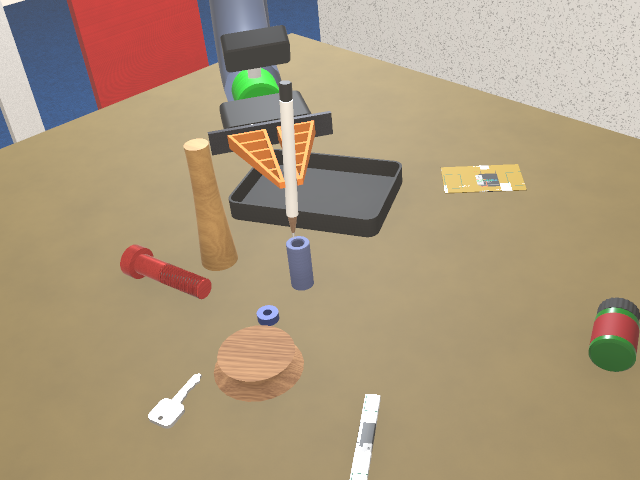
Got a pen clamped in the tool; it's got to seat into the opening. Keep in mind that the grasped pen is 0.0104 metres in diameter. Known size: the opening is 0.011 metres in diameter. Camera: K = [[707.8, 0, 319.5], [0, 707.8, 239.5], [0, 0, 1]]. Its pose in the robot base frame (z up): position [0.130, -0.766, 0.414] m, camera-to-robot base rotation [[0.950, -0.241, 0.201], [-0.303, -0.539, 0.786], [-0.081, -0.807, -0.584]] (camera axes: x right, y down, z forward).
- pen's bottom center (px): [293, 237]
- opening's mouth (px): [297, 242]
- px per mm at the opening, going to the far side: 0.7
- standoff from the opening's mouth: 5 mm
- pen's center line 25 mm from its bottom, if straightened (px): [290, 214]
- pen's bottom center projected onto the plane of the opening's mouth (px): [294, 242]
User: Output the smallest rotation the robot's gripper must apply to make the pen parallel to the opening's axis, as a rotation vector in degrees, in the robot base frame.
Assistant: [0, -4, 0]
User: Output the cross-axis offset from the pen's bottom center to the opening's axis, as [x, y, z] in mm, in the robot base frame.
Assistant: [2.6, -2.3, 0.0]
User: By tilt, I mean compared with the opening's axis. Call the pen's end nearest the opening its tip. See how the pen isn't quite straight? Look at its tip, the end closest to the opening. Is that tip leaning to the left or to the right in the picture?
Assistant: Left
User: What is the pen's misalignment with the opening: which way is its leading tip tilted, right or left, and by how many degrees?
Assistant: Left, 3.4 degrees
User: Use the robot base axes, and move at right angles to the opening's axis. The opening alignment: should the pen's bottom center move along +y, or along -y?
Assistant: -y
